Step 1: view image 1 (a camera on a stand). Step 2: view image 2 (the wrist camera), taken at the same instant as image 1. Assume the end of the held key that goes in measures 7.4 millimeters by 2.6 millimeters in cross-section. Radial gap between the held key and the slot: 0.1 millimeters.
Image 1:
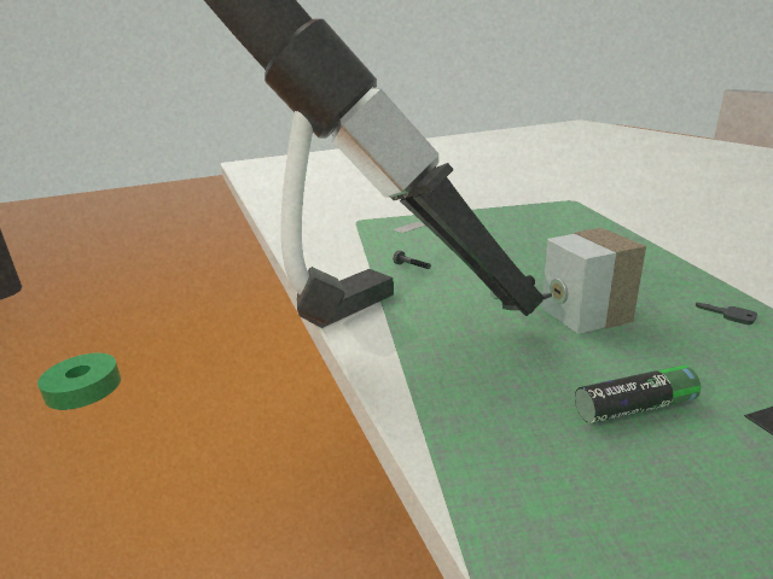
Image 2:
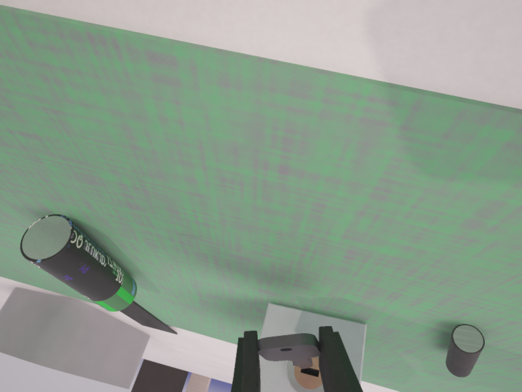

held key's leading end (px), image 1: (550, 294)
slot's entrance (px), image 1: (557, 291)
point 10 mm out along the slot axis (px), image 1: (546, 293)
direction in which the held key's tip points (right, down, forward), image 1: [0.89, -0.22, 0.39]
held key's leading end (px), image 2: (304, 365)
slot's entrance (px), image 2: (309, 371)
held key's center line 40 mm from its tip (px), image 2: (283, 341)
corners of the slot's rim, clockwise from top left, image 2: (301, 365), (319, 370), (318, 377), (300, 372)
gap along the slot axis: 7 mm
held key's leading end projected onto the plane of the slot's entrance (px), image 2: (305, 368)
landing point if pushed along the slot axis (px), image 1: (558, 293)

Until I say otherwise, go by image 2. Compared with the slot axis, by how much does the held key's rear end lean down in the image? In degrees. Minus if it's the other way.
-1

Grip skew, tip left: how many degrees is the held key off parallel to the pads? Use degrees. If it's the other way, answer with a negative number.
-13

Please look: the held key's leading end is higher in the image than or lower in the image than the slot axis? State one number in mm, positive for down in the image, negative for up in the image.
-1

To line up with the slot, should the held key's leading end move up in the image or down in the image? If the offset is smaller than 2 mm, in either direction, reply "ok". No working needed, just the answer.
ok

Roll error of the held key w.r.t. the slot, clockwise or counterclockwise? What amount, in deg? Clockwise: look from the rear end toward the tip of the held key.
counterclockwise, 18°

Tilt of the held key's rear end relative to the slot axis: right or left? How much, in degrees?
left, 7°

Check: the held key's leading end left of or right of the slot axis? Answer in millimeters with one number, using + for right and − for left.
-2

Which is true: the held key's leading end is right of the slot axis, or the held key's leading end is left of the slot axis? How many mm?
left, 2 mm
